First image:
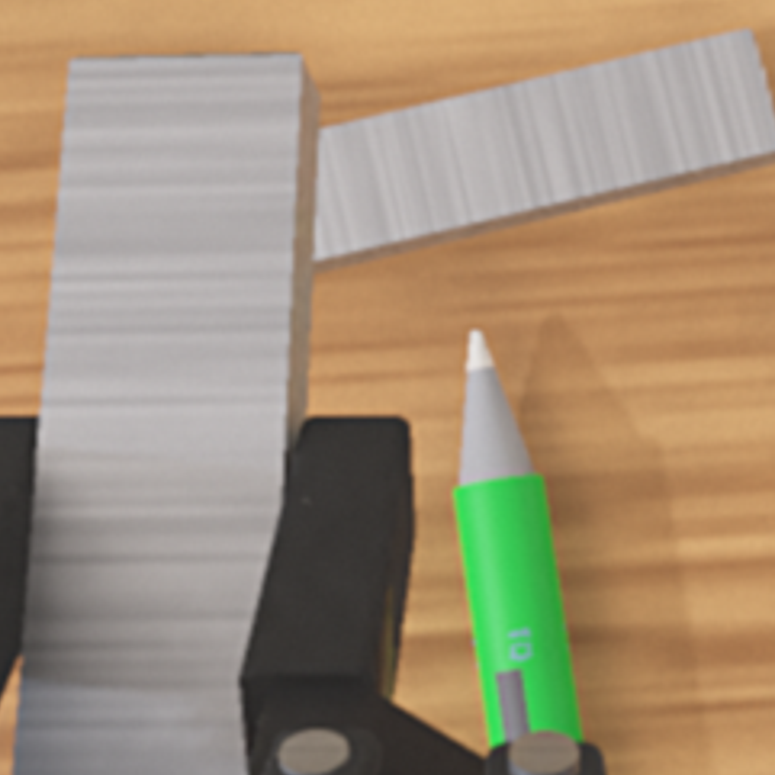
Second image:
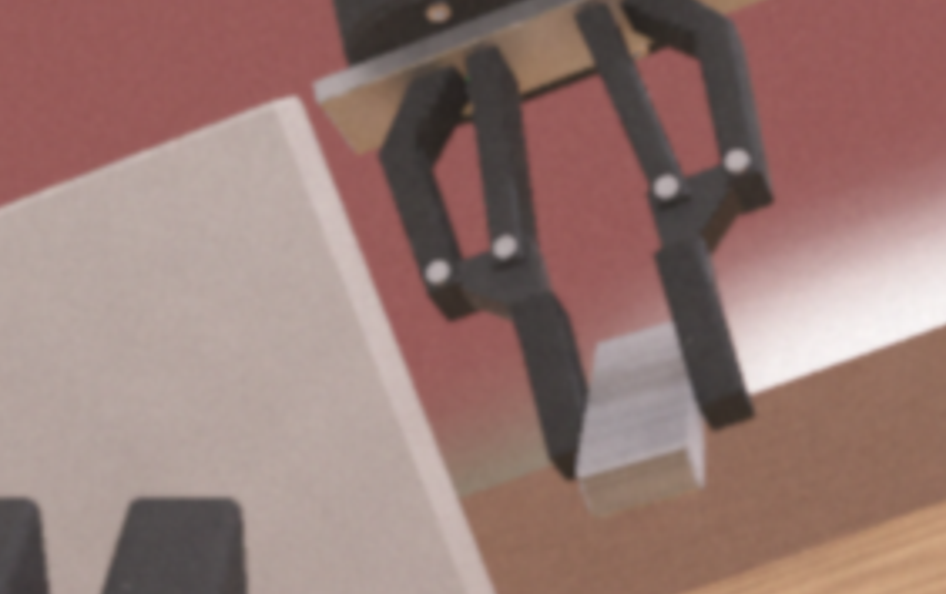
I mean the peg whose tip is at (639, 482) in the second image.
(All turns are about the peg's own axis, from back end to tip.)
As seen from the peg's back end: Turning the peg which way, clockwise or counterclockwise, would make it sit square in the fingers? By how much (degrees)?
clockwise, 3 degrees
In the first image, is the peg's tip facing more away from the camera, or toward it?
away
